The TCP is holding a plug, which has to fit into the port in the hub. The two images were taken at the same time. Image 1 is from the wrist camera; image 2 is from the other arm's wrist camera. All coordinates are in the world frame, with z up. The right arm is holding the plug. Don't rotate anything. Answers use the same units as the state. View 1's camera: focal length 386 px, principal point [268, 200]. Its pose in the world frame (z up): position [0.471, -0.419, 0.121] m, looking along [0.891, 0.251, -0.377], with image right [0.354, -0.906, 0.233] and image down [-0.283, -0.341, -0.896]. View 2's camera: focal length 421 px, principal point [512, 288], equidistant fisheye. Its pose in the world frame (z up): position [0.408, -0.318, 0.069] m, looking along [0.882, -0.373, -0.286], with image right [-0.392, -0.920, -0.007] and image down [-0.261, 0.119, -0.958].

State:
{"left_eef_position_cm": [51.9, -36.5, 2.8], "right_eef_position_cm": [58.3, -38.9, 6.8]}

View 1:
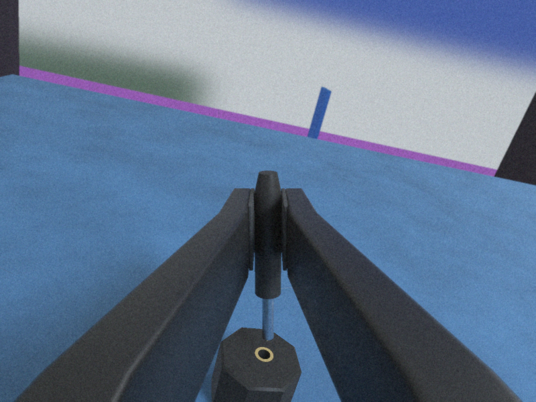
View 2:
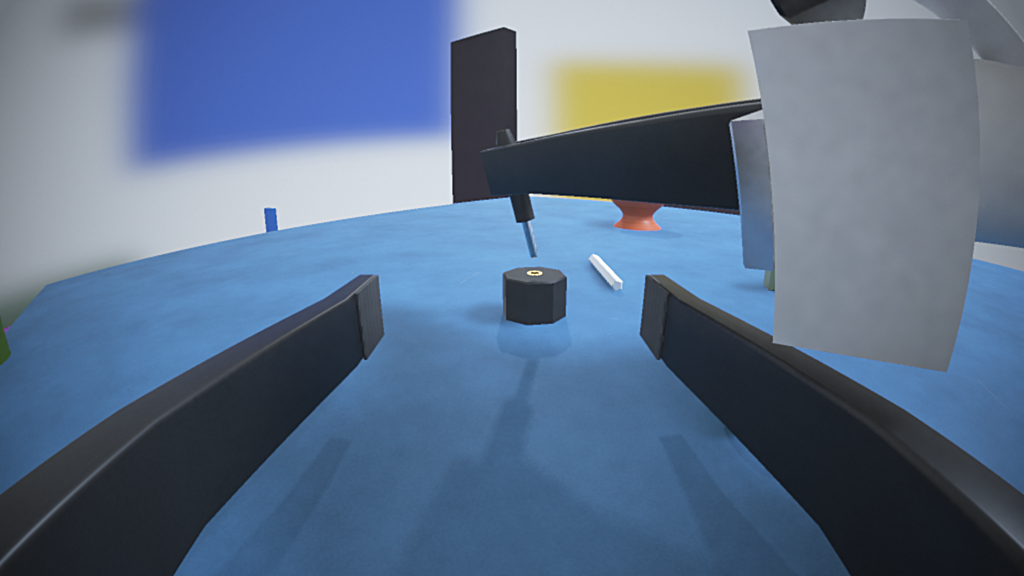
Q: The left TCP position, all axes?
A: [51.9, -36.5, 2.8]

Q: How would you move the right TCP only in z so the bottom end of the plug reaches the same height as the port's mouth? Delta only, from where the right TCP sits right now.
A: [0.0, 0.0, -0.8]

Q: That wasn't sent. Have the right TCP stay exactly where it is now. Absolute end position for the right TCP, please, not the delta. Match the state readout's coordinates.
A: [58.3, -38.9, 6.8]
